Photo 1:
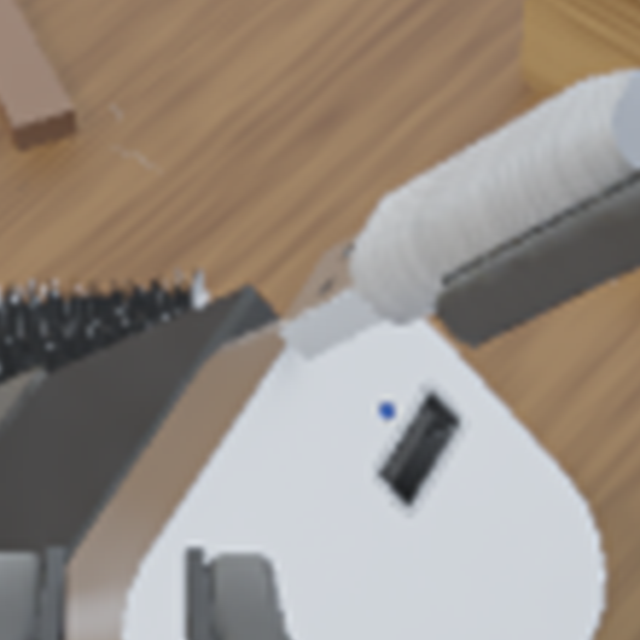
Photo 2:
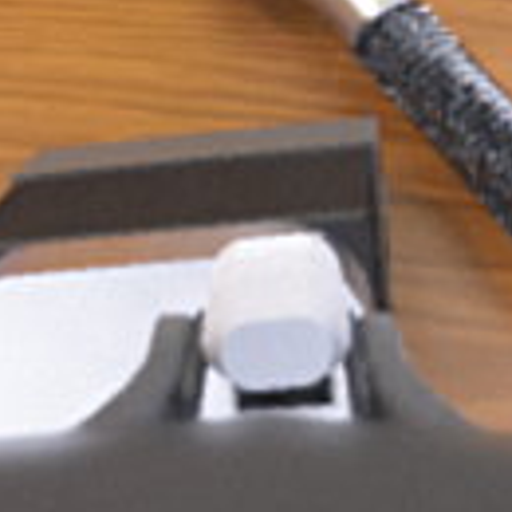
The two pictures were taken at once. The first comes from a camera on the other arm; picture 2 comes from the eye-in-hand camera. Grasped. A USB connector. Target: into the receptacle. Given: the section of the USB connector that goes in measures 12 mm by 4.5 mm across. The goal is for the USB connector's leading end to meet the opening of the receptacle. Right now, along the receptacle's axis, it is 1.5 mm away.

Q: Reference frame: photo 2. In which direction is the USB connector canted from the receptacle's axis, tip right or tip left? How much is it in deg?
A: 3 degrees left
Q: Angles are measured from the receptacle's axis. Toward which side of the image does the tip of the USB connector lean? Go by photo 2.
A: Left
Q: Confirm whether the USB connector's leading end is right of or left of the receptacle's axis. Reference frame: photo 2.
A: left
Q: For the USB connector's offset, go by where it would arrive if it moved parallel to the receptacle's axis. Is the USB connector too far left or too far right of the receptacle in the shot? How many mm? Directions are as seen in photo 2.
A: Left, 4.4 mm
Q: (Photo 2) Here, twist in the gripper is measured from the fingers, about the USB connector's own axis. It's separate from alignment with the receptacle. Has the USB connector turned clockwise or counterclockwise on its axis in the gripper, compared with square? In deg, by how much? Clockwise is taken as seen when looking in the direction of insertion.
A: 6 degrees counterclockwise
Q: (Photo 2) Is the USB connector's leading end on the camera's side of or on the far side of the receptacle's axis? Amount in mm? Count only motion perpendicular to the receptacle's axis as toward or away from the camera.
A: 17.6 mm to the camera's side
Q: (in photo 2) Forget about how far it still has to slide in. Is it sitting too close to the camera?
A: Yes
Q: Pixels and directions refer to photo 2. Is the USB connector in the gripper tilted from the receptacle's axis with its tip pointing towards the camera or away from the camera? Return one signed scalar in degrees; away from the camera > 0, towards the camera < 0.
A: 4
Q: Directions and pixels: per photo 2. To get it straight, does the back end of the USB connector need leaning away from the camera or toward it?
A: Away from the camera
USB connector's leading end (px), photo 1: (316, 306)
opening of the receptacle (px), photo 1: (420, 448)
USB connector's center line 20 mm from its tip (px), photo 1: (455, 228)
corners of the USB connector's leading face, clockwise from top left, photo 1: (325, 250), (356, 282), (306, 363), (274, 330)
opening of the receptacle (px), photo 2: (283, 390)
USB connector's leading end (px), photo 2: (276, 254)
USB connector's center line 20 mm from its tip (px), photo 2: (276, 293)
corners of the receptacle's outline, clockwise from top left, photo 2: (231, 376), (330, 368), (334, 405), (236, 413)
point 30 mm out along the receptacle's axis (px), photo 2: (265, 488)
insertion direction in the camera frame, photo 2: [0.07, -0.33, 0.94]
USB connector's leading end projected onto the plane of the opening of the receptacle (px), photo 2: (276, 250)
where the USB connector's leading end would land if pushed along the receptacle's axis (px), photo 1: (306, 310)
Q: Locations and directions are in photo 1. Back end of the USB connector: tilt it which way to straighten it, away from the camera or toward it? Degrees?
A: Toward the camera, 2°
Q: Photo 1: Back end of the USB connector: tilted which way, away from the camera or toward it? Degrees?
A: Away from the camera, 2°
